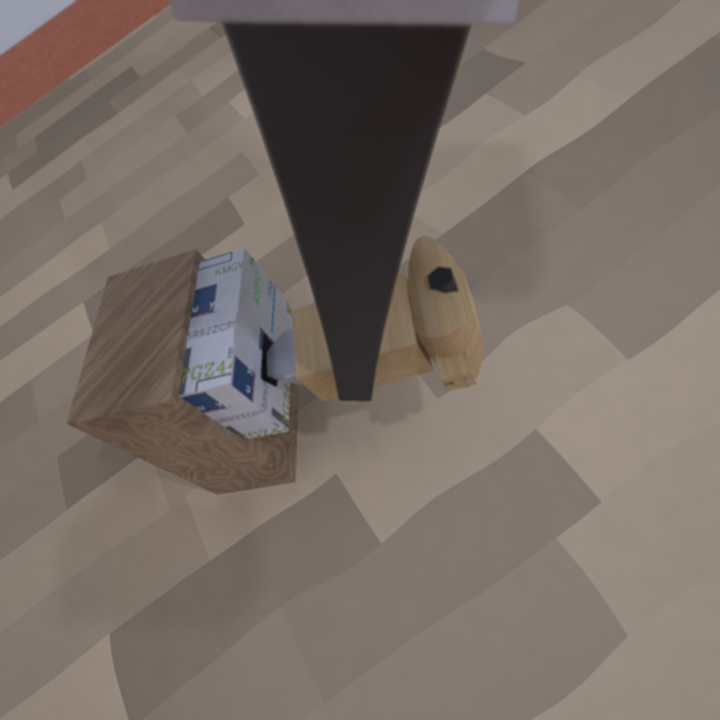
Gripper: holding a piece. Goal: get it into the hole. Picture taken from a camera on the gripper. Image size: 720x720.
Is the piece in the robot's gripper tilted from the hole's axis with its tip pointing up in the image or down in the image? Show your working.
Tip at (271, 366)
50 mm back along its center line: (418, 322)
If it were straight, that would be at (421, 331)
The difference has a component of 9.9 px up in the image
At about 3.36 px/mm, that's 9.9 / 3.36 = 2.9 mm
Its tail end leans asin(2.9 / 50) = 3° that way, so its tip points down in the image
So: Down
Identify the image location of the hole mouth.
(270, 362)
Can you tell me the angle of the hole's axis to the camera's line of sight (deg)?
64
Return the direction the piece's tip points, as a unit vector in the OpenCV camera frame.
[-0.92, 0.27, 0.28]
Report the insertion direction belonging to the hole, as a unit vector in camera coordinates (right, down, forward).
[-0.94, 0.21, 0.27]
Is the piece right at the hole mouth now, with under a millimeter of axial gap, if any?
Yes
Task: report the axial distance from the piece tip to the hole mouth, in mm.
0.8
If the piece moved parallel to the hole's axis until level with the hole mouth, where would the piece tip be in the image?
(269, 367)
